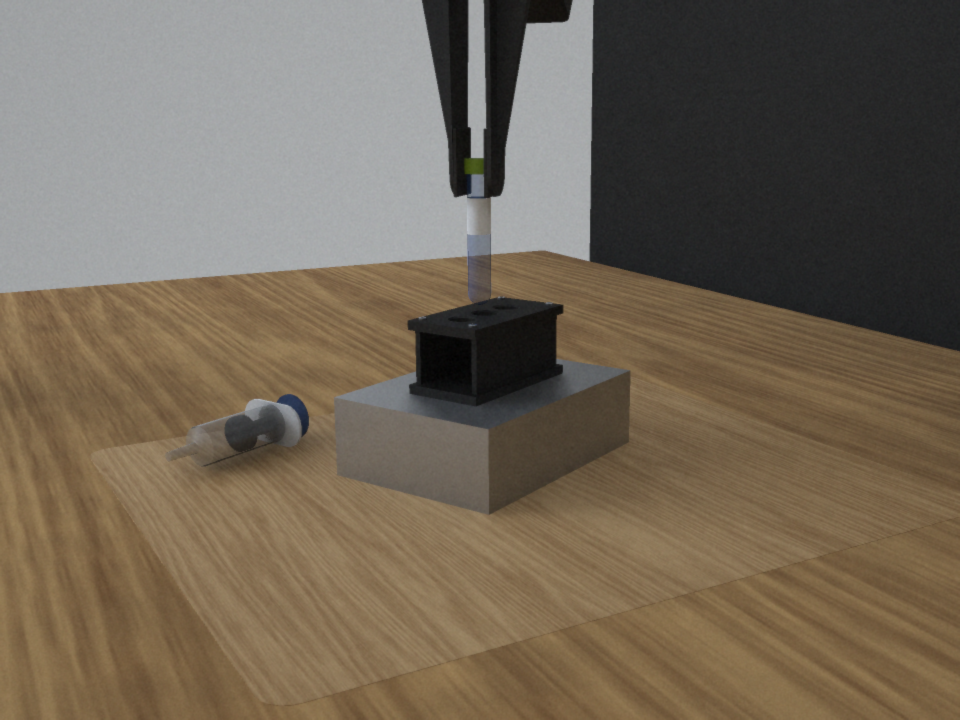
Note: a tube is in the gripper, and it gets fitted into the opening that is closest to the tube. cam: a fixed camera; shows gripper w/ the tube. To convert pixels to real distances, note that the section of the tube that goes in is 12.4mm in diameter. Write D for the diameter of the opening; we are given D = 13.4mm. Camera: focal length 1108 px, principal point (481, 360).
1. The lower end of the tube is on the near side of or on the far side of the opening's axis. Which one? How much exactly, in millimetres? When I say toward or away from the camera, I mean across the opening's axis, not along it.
Can't tell exactly from this view: somewhere between 3 mm to the near side and 9 mm to the far side. A closer look or another angle would help.
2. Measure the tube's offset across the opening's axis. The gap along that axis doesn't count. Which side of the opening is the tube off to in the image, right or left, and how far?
Left, 3 mm
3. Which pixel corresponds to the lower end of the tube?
(479, 304)
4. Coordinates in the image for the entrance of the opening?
(484, 312)
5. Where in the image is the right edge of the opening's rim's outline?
(497, 312)
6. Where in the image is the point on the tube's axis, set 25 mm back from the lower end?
(479, 257)
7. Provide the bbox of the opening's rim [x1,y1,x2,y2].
[472, 310, 497, 315]
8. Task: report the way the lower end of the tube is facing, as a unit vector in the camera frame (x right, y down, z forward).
[0.01, 0.97, 0.23]
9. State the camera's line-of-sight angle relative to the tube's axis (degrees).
79.4
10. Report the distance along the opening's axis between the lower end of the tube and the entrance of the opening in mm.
4 mm
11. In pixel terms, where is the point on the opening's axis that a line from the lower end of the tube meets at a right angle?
(484, 306)
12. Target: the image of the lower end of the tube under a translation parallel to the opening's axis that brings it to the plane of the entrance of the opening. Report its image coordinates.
(479, 311)
